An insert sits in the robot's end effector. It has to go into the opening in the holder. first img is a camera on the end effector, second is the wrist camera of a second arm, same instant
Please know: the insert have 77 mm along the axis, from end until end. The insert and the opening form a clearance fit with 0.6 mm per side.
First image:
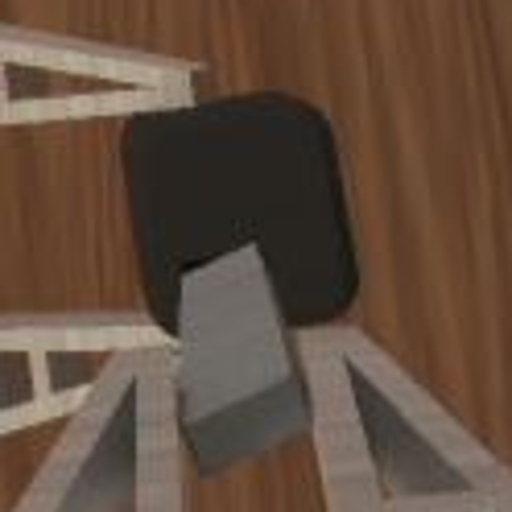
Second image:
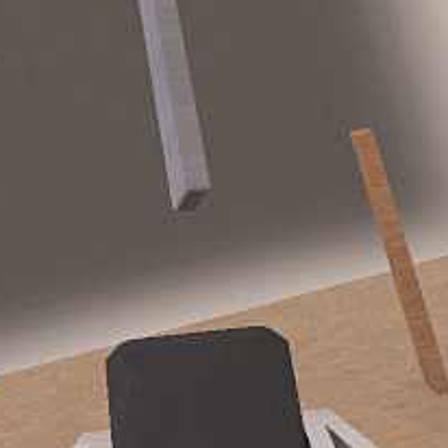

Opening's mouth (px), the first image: (228, 280)
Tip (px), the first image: (226, 276)
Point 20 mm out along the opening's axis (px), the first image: (248, 309)
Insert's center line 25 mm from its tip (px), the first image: (230, 311)
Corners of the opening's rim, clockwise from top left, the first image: (183, 263), (266, 251), (273, 297), (190, 308)
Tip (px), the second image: (191, 201)
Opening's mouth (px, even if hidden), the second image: (239, 345)
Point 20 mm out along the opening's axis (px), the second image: (218, 215)
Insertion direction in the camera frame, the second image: [0.06, 0.81, -0.58]
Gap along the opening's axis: 22.0 mm
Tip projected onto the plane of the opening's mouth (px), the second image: (212, 343)
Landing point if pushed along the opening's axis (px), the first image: (206, 248)

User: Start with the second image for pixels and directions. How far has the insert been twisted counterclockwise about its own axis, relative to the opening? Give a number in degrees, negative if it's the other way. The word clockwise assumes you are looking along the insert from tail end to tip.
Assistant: 16.3

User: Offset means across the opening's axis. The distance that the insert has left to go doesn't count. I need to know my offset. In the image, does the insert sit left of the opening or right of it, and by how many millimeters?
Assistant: Left of it, 3.8 mm

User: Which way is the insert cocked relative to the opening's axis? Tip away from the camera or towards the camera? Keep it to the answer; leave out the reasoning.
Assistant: Away

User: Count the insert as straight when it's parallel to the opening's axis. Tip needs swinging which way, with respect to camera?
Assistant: Toward the camera.

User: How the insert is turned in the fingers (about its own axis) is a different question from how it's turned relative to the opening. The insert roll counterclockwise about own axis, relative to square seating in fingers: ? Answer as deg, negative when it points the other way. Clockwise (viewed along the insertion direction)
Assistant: 17.9

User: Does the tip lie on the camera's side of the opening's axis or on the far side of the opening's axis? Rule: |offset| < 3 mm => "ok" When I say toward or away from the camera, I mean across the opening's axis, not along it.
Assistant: ok

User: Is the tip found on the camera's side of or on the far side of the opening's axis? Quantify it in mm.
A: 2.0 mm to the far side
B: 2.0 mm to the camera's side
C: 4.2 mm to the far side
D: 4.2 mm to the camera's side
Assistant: B

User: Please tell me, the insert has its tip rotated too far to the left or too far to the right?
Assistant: Too far to the right.

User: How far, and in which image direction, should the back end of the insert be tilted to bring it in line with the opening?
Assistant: 1.8° to the right

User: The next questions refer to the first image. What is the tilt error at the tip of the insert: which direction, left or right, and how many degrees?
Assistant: Right, 4.7°
